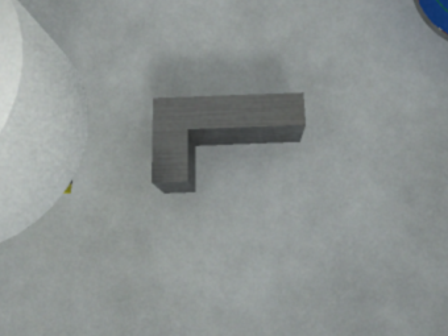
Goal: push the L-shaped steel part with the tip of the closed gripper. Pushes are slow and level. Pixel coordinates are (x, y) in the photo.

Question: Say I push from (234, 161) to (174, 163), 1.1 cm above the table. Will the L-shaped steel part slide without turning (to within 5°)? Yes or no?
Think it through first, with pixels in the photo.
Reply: In the photo, it goes mostly left.
The center of mass is at (216, 131).
The push's line passes below the center of mass.
Pushing left, below the center of mass, turns it clockwise.
Answer: No
